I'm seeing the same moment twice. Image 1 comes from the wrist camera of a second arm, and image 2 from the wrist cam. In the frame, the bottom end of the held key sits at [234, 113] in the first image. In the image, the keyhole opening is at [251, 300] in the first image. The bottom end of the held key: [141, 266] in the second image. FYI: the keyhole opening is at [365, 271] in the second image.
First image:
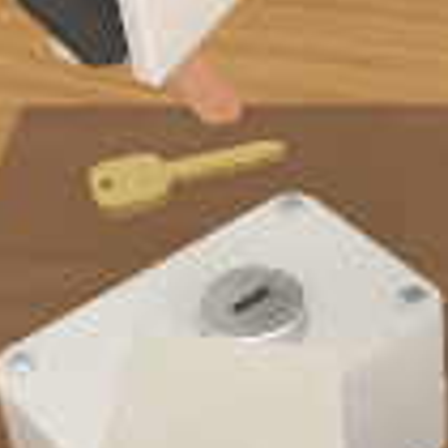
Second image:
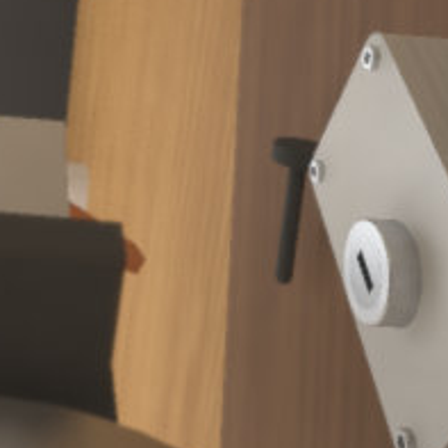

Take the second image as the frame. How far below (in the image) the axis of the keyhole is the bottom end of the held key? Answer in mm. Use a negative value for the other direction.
1
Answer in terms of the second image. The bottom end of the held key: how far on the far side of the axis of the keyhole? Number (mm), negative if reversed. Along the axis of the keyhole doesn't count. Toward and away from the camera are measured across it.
2
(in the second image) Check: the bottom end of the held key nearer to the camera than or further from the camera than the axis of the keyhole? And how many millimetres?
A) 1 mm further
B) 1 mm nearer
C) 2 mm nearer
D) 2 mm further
D
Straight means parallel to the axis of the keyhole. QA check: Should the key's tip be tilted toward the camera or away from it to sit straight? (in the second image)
The tip should be tilted 9° away from the camera.
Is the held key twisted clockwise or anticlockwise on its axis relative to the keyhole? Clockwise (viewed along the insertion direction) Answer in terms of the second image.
Anticlockwise
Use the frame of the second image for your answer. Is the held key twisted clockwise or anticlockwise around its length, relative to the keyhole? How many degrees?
Anticlockwise, 22°
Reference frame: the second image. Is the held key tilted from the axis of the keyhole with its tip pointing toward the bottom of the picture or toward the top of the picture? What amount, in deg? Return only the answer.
Down, 30°
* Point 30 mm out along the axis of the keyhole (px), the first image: [234, 171]
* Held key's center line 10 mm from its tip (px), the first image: [198, 78]
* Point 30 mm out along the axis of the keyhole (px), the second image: [212, 262]
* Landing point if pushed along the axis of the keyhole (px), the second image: [361, 279]
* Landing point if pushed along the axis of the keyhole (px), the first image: [260, 306]
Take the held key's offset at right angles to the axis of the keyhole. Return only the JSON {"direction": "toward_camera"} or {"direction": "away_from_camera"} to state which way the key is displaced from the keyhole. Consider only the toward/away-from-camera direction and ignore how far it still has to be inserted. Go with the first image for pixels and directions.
{"direction": "toward_camera"}
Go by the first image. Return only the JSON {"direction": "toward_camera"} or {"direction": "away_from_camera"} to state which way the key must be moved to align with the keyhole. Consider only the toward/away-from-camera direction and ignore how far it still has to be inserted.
{"direction": "away_from_camera"}
